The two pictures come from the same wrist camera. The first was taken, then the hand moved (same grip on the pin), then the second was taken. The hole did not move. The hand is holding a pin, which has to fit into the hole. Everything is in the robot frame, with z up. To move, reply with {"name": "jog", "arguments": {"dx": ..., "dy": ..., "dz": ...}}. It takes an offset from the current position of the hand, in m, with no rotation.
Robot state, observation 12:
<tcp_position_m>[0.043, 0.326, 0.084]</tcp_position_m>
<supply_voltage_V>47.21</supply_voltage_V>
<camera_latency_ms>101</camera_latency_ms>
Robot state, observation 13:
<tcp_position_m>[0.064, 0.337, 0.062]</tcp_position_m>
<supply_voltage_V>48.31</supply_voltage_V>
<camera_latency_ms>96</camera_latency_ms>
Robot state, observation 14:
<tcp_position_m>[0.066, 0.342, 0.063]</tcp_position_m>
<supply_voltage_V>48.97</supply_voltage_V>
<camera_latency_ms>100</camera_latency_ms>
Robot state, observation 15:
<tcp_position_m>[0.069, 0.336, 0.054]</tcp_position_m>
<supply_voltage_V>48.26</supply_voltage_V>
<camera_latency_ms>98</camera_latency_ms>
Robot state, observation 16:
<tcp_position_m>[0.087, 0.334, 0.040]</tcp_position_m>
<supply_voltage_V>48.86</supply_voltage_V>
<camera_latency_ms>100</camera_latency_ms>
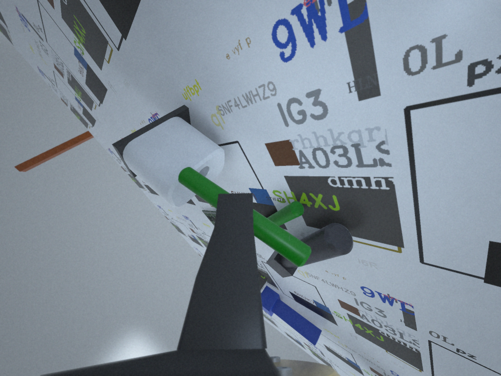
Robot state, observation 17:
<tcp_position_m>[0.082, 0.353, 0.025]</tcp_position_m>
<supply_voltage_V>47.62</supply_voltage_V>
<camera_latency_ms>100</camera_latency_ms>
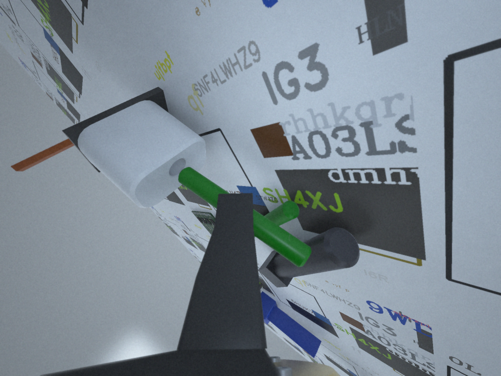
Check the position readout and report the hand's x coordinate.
0.082
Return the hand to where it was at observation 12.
{"name": "jog", "arguments": {"dx": -0.039, "dy": -0.027, "dz": 0.059}}
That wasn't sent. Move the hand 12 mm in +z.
{"name": "jog", "arguments": {"dx": 0.000, "dy": 0.000, "dz": 0.012}}
